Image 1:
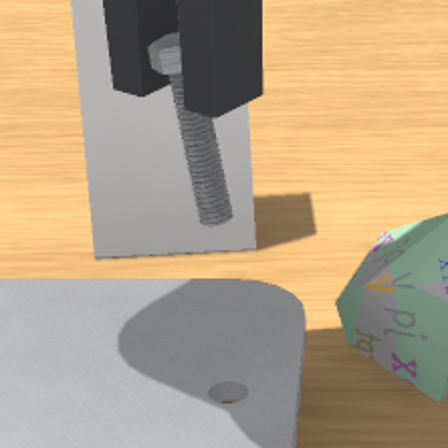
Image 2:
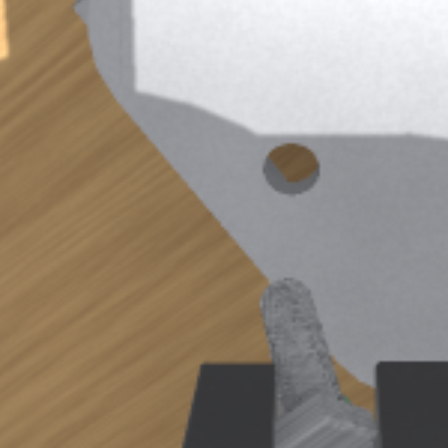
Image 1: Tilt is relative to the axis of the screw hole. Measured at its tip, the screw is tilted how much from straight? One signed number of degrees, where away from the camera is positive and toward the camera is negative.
-3°
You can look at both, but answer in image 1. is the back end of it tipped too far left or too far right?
left
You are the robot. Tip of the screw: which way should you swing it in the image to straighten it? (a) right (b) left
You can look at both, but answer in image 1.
b
